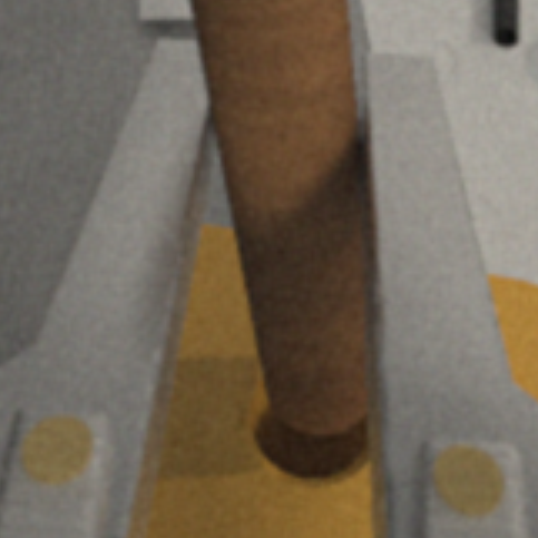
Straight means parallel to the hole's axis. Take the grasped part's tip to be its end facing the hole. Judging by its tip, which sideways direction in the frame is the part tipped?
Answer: Right
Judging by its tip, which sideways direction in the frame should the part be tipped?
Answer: Left
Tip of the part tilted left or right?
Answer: Right
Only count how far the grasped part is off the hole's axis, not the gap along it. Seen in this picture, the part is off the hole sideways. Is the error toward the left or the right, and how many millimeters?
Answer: Toward the right, 1.0 mm
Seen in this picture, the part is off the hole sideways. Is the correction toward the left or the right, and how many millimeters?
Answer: Toward the left, 1.0 mm
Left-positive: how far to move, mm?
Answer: 1.0 mm
